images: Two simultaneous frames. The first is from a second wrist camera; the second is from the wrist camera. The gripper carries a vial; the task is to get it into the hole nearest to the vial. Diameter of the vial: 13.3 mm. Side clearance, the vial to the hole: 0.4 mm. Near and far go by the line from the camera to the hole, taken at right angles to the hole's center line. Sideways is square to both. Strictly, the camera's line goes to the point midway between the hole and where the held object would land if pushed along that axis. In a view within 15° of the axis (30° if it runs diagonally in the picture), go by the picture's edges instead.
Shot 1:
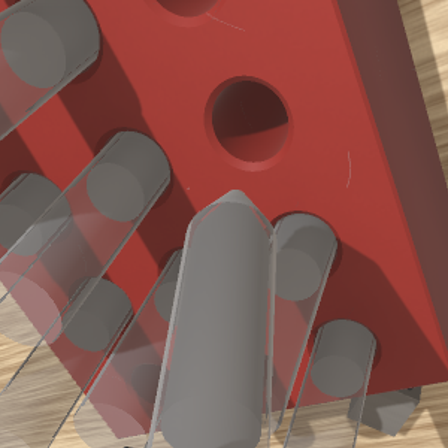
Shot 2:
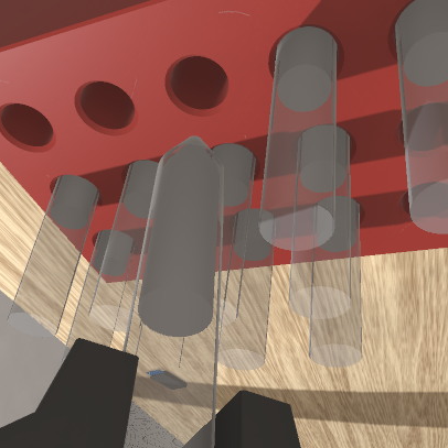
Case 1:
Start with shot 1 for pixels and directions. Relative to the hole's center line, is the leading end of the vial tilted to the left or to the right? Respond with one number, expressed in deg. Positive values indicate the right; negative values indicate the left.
-12
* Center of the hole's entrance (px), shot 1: (248, 125)
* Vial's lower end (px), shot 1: (236, 199)
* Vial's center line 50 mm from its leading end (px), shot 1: (209, 443)
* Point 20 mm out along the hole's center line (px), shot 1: (217, 175)
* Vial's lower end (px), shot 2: (194, 143)
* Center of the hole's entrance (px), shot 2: (199, 87)
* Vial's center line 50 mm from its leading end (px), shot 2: (174, 322)
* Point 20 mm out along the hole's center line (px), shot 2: (186, 145)
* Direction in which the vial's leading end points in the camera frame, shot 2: [0.04, -0.77, 0.64]
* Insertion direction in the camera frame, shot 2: [0.12, -0.87, 0.48]
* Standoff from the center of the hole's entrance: 23.1 mm
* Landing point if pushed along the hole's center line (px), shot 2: (208, 73)
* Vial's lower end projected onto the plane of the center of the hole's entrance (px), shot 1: (269, 138)
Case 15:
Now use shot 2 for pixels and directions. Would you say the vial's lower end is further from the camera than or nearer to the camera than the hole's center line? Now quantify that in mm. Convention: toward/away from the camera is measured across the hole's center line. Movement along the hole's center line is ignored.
Nearer, 4.1 mm
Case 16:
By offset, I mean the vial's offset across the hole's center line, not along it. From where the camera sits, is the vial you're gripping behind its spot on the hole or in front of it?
In front
